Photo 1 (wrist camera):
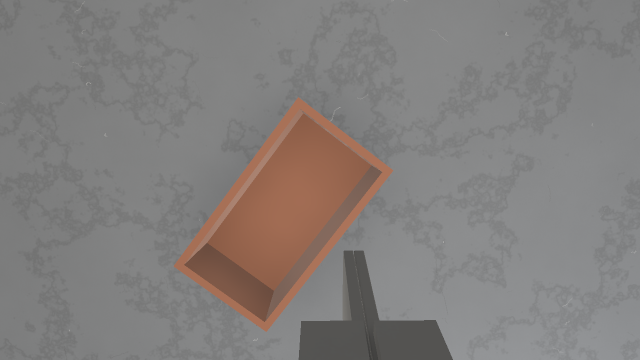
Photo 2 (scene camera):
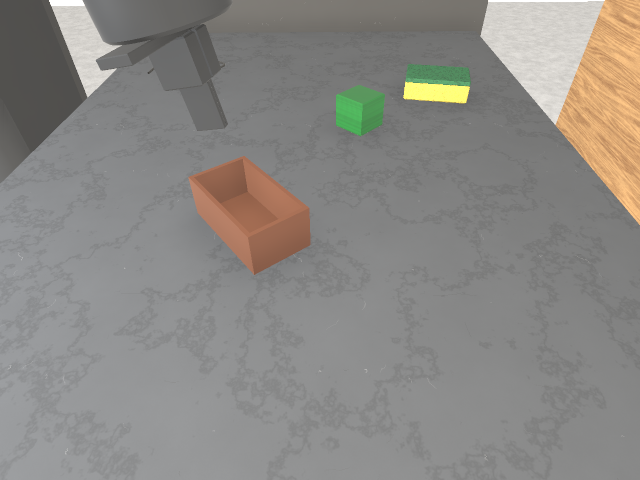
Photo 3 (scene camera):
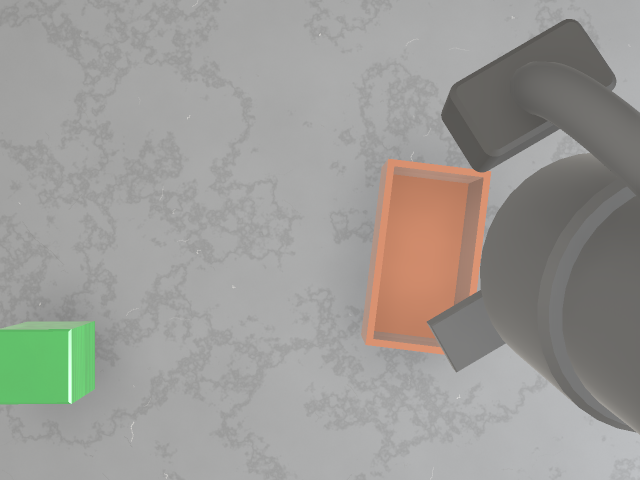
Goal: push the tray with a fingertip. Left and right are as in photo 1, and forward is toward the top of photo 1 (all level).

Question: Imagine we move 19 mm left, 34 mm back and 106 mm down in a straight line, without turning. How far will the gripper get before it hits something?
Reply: About 82 mm
